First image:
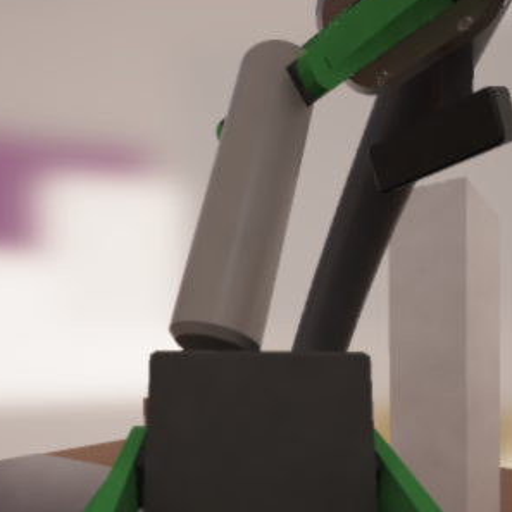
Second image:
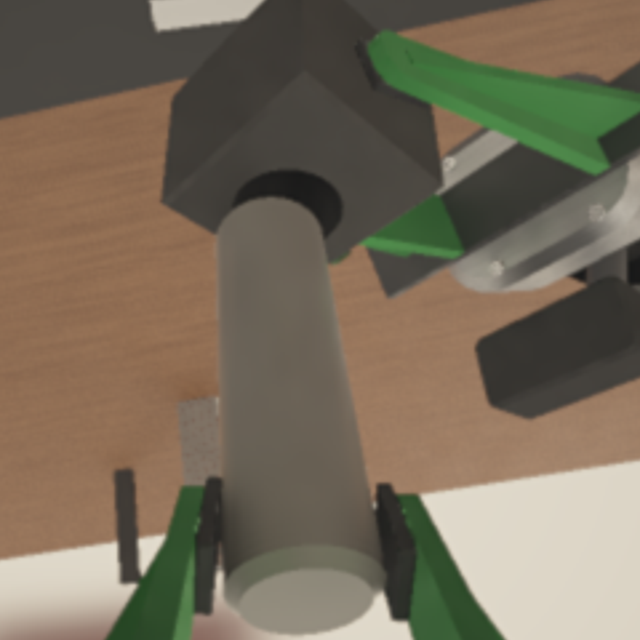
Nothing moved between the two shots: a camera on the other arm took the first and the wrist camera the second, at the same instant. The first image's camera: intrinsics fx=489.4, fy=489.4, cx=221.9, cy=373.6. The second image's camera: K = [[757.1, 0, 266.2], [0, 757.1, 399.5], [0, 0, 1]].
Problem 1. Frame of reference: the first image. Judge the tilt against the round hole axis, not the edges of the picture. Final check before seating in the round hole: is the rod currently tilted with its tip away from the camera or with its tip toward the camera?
It is tilted with its tip 6° toward the camera.
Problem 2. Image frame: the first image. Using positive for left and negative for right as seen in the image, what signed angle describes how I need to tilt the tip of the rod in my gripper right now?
-12°
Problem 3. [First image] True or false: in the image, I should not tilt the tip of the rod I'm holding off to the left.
True
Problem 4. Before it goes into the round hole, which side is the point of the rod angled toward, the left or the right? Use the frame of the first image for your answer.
It's angled toward the left.
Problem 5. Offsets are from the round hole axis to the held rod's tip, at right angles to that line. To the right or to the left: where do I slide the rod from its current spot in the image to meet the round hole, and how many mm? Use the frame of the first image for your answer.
To the right, 4.9 mm
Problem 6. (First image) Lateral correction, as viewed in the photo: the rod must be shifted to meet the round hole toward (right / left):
Right
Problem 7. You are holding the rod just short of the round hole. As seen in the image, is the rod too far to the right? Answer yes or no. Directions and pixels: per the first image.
No
